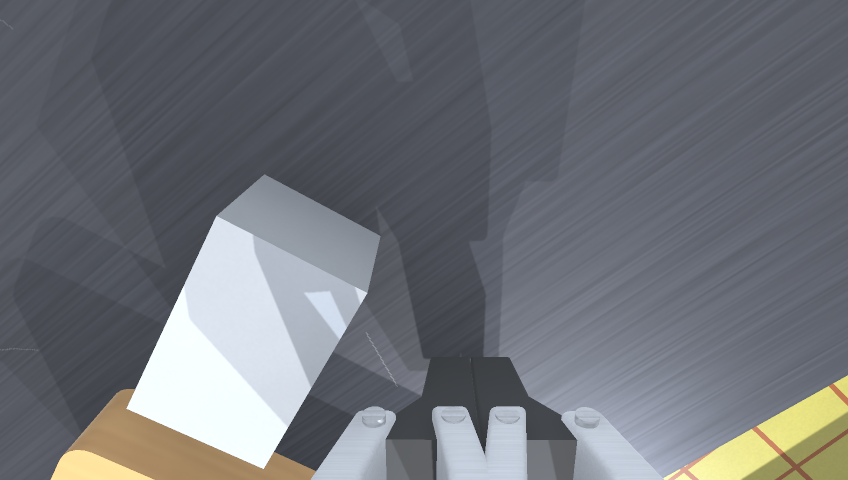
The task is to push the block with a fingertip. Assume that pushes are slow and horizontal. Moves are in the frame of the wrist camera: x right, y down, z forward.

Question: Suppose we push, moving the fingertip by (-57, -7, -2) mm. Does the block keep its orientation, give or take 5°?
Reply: No.
